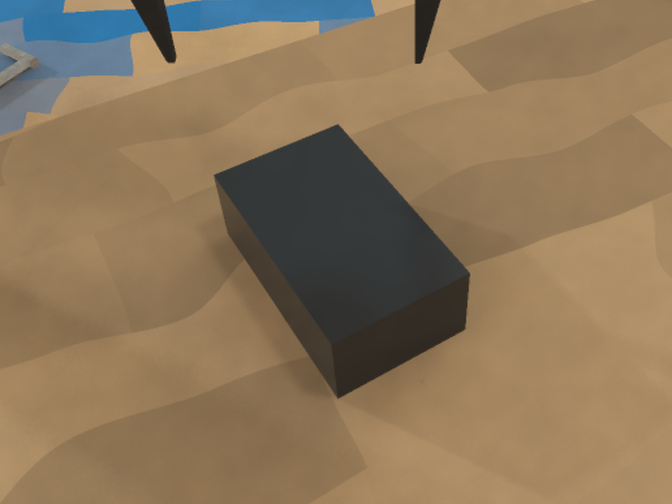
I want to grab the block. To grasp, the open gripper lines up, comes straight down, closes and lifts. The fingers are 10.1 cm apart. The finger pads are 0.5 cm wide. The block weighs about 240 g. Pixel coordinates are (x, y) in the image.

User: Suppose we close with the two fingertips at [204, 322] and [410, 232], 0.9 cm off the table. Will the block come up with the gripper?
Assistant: Yes.
